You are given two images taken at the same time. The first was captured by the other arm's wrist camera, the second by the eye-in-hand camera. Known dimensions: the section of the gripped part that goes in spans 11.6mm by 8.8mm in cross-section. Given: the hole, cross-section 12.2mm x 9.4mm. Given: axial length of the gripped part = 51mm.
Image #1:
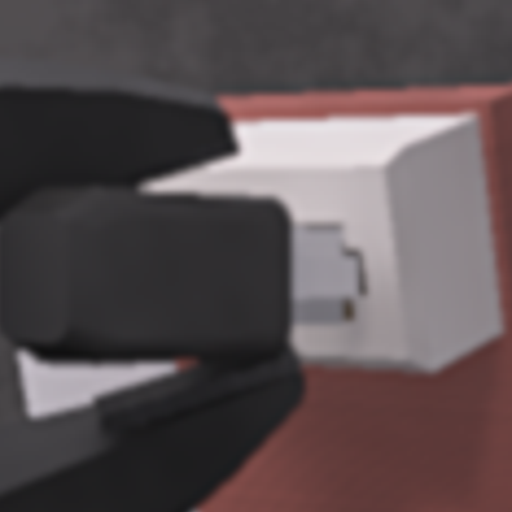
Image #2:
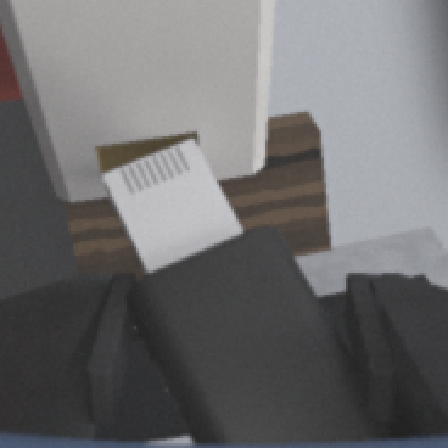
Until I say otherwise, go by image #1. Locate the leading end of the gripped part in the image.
(321,275)
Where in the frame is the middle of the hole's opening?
(324,271)
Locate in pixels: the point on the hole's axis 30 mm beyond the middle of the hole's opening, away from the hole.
(173,341)
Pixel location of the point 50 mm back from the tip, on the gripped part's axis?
(38,277)
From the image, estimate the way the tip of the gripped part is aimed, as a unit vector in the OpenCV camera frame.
[0.62, -0.03, 0.78]
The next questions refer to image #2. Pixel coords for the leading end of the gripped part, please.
(149,167)
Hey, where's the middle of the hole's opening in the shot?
(148,153)
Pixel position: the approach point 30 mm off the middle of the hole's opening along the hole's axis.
(190,392)
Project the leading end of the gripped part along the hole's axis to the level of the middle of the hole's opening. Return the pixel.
(147,156)
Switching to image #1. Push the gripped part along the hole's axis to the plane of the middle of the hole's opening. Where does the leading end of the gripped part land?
(329,272)
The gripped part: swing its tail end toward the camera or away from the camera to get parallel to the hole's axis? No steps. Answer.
away
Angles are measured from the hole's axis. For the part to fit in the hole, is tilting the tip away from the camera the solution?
No
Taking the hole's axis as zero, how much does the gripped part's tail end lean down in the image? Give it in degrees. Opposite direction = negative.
-14
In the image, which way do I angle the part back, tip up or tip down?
Tip up
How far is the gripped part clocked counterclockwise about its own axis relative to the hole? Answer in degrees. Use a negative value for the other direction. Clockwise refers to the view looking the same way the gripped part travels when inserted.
+1
